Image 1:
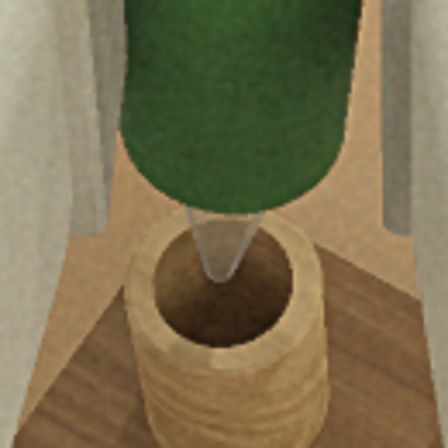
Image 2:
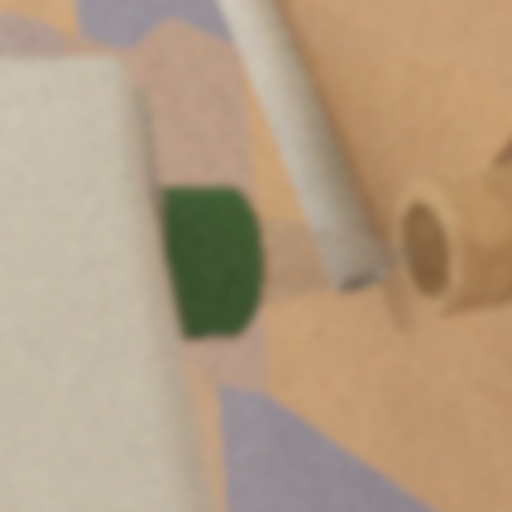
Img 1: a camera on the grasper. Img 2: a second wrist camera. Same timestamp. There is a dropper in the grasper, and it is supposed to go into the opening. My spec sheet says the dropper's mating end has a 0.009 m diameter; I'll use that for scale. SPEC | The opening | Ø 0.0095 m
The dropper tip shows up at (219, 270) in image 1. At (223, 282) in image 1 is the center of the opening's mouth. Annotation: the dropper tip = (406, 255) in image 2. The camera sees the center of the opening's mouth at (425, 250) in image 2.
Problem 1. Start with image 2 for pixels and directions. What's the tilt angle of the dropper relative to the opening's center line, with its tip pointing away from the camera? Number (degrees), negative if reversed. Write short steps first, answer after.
If it were straight, the dropper would be seen about 63° from end-on
It's seen about 65° from end-on
Its rear end leans 65 - 63 = 2° farther from the camera, so its tip points closer to the camera
So: -2
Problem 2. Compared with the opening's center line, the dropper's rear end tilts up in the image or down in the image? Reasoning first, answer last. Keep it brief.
Tip at (406, 255)
20 mm back along its center line: (204, 262)
If it were straight, that would be at (210, 294)
The difference has a component of 32.5 px up in the image
At about 11.12 px/mm, that's 32.5 / 11.12 = 2.9 mm
Its rear end leans asin(2.9 / 20) = 8° that way, so its tip points down in the image
So: Up
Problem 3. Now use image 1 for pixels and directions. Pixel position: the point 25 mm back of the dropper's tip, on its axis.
(239, 45)
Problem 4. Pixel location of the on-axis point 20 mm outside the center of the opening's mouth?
(205, 139)
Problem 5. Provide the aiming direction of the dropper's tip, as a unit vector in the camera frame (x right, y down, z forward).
[-0.10, 0.66, 0.74]
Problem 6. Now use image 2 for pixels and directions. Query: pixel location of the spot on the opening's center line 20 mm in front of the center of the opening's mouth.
(231, 288)
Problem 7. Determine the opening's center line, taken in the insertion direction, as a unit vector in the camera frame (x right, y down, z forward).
[0.98, -0.16, 0.15]
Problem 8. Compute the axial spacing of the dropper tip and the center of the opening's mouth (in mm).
2.1 mm
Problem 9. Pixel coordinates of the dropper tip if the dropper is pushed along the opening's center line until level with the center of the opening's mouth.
(425, 251)
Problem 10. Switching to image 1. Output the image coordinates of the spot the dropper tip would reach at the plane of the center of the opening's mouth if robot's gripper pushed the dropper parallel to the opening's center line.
(221, 284)
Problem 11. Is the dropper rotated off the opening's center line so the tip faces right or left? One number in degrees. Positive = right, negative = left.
-7
